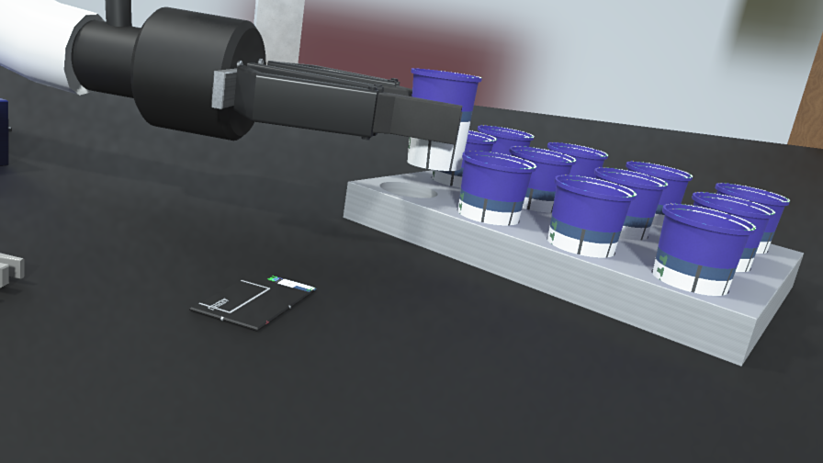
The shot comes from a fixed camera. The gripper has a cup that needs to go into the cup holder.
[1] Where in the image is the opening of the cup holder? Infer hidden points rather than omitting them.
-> [408, 189]

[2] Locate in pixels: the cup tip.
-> [434, 164]

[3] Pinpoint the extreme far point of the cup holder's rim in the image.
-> [410, 183]

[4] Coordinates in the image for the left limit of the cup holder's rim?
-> [379, 184]

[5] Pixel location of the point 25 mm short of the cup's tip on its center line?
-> [440, 120]

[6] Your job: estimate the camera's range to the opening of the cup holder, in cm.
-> 39.9 cm

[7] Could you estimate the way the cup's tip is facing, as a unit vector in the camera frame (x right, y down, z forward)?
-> [-0.12, 0.95, 0.27]

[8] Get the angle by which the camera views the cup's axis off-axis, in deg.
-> 80

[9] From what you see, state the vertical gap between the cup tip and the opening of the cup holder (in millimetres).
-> 17

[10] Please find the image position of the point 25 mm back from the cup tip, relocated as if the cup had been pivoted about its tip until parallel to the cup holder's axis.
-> [441, 121]

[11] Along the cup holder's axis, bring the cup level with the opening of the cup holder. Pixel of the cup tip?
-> [429, 193]

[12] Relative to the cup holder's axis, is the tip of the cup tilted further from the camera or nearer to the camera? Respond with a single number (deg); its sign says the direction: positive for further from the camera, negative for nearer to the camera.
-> -1

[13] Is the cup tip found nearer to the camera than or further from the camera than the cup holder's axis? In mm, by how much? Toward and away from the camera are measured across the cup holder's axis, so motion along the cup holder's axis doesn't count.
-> Can't tell exactly from this view: somewhere between 5 mm nearer and 6 mm further. A closer look or another angle would help.

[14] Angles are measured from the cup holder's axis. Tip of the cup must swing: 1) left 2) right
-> 1

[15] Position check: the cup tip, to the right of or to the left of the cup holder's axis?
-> right

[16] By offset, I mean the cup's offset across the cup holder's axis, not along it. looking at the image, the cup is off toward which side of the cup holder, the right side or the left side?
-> the right side

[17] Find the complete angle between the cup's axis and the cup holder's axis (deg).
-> 2
